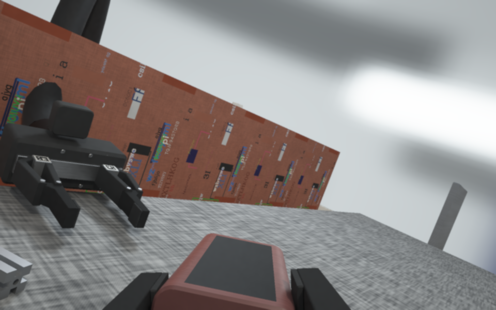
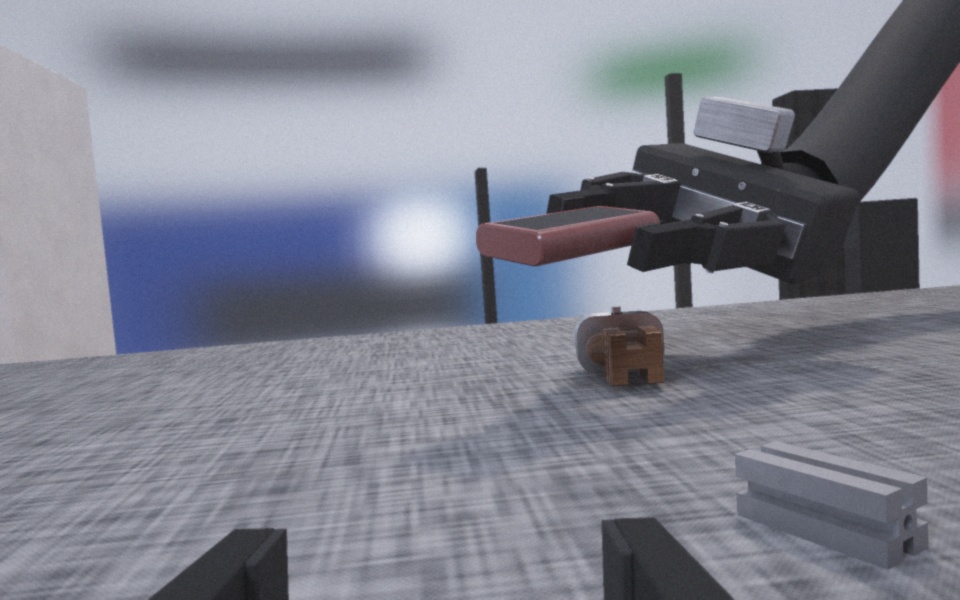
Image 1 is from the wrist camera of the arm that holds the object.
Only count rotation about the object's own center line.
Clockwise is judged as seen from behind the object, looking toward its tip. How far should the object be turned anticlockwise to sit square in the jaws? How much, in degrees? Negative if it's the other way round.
12
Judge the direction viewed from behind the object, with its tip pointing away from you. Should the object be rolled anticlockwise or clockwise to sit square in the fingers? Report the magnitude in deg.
12 degrees anticlockwise
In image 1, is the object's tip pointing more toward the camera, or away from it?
away
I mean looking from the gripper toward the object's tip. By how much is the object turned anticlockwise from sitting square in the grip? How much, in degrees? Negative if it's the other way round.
-12
